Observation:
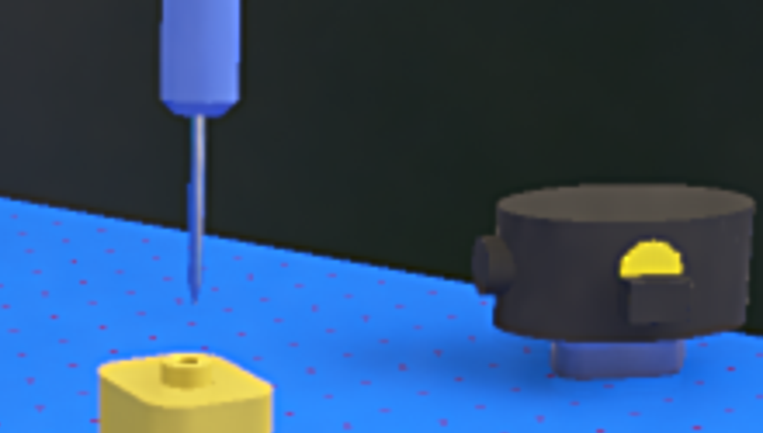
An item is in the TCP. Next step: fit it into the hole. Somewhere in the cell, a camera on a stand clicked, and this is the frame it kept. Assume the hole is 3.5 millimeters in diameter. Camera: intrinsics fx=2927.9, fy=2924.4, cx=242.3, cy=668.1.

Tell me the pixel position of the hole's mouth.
(186,360)
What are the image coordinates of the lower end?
(194,304)
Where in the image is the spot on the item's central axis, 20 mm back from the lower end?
(197,165)
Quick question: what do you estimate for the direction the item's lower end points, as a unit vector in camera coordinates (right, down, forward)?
[-0.03, 0.96, 0.28]
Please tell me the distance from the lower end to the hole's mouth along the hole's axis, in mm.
7.5
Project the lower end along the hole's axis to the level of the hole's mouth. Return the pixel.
(194,354)
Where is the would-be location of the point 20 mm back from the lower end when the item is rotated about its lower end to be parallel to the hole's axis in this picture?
(195,167)
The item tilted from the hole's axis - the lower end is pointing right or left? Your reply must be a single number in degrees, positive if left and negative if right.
+1.0
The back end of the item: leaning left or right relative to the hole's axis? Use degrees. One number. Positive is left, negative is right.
-1.0
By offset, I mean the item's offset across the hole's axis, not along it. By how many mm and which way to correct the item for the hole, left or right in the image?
1.1 mm left
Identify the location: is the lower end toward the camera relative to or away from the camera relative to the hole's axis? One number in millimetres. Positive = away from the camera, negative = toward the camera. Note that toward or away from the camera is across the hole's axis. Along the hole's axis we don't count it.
+3.0
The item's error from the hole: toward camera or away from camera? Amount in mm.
Away from camera, 3.0 mm.
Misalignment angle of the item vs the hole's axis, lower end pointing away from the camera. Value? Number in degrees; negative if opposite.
-5.9
